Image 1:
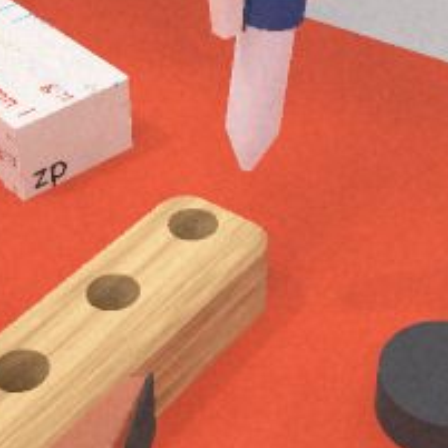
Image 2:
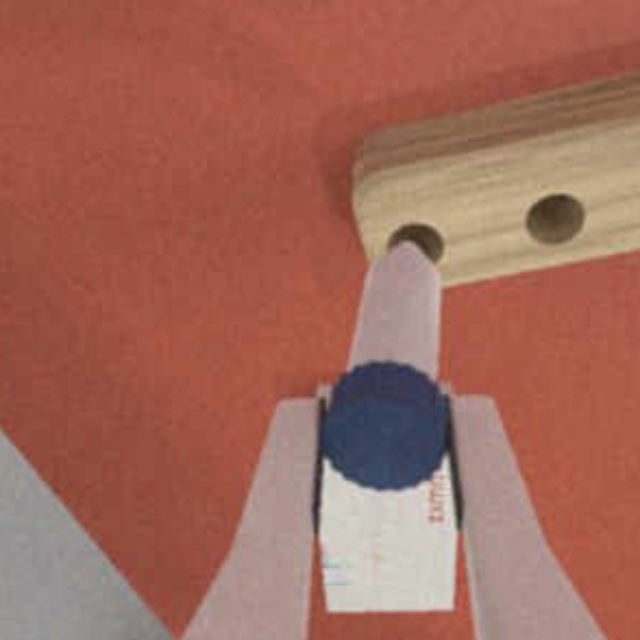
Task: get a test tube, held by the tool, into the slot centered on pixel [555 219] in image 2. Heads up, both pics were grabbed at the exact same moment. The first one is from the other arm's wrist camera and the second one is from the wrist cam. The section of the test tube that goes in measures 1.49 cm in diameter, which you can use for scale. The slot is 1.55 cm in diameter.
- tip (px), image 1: [246, 167]
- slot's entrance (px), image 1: [113, 291]
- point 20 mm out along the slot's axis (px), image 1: [108, 238]
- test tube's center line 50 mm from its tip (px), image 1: [268, 10]
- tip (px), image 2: [407, 249]
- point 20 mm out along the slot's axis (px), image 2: [573, 263]
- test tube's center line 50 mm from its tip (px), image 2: [387, 411]
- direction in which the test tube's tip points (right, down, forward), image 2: [0.11, -0.52, 0.85]
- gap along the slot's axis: 31.7 mm
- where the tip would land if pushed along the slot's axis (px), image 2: [402, 180]
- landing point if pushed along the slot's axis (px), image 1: [246, 251]
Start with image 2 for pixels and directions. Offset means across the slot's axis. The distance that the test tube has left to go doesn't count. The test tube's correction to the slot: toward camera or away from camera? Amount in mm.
Away from camera, 22.8 mm.
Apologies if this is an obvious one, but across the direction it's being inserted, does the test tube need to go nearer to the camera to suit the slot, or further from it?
further
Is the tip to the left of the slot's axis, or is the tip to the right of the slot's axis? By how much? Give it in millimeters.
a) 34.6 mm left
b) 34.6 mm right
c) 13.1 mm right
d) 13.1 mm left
a
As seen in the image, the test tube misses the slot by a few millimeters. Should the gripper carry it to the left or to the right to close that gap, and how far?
To the right, 34.6 mm
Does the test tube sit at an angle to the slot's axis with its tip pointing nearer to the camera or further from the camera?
further
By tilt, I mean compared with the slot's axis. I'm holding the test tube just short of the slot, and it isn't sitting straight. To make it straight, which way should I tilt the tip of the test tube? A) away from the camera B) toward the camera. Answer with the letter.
B
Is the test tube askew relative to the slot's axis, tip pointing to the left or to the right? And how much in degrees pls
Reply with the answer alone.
right, 5°
